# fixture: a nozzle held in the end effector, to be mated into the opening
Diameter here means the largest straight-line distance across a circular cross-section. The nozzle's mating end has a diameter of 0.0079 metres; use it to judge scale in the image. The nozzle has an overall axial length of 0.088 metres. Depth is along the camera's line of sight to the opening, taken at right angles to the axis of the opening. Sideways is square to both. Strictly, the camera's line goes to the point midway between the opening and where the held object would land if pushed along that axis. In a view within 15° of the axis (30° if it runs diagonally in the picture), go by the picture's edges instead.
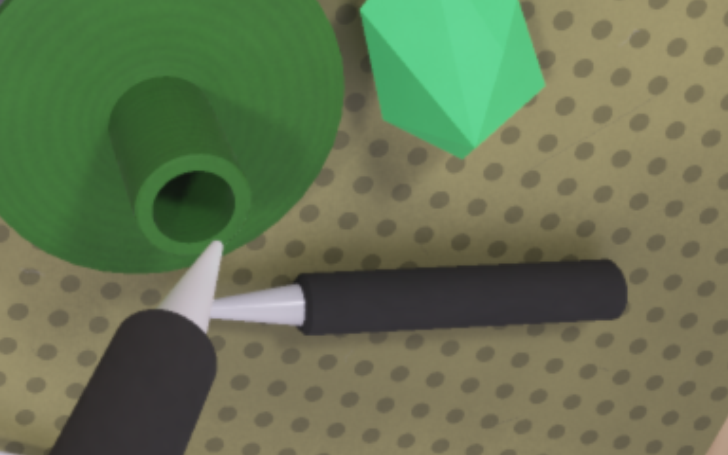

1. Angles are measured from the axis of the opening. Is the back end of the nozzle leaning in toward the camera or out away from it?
toward

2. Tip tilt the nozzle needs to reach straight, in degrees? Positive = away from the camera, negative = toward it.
-13°

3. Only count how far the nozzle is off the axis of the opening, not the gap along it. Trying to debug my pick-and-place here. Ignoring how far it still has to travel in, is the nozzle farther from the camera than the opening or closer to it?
Closer

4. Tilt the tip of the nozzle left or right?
Left
